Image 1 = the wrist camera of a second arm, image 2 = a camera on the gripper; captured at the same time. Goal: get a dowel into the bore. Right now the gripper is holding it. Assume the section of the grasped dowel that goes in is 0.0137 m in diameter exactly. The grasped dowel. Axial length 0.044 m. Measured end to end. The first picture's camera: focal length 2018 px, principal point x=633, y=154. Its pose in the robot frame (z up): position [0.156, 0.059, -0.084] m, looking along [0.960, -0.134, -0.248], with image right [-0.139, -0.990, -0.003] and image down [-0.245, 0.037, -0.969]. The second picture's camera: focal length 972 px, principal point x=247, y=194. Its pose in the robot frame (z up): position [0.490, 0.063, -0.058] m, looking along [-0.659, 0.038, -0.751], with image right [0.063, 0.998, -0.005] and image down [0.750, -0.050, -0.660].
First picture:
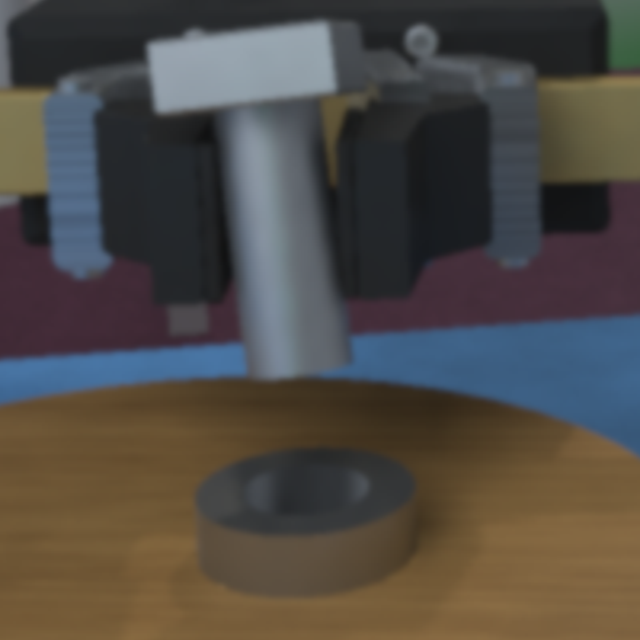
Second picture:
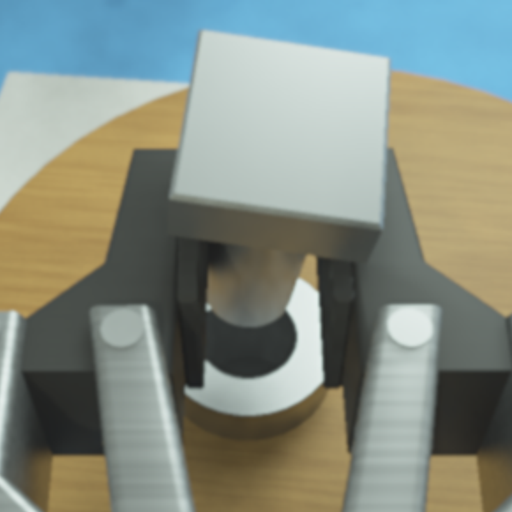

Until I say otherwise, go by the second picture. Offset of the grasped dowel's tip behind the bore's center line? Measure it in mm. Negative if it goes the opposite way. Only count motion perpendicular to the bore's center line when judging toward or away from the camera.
-1.4
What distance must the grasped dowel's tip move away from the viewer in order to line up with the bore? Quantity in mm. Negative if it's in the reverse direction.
1.4
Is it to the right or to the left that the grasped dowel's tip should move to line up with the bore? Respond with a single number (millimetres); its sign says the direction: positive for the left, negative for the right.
0.1
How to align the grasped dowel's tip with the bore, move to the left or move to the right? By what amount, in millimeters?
Left, 0.1 mm
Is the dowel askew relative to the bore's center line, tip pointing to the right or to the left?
Left
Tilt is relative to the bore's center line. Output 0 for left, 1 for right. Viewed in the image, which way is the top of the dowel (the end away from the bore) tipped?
1
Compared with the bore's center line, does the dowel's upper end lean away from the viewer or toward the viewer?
Toward
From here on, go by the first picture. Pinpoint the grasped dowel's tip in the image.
x=300, y=368
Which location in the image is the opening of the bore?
x=305, y=489
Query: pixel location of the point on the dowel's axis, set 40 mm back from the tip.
x=261, y=60
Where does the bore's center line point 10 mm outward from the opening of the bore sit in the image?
x=302, y=417
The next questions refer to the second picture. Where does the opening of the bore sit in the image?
x=247, y=335
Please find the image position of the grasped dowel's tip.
x=248, y=283
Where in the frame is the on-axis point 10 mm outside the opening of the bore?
x=247, y=299
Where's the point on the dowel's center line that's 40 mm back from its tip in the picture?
x=282, y=140
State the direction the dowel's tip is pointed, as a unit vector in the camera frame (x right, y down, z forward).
[-0.10, 0.48, 0.87]
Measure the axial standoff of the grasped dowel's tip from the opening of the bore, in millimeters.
16.1 mm
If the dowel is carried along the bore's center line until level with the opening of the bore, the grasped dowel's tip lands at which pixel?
x=248, y=342
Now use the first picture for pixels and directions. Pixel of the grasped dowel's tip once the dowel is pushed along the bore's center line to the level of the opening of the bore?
x=306, y=485
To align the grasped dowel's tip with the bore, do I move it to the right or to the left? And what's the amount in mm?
Left, 0.1 mm
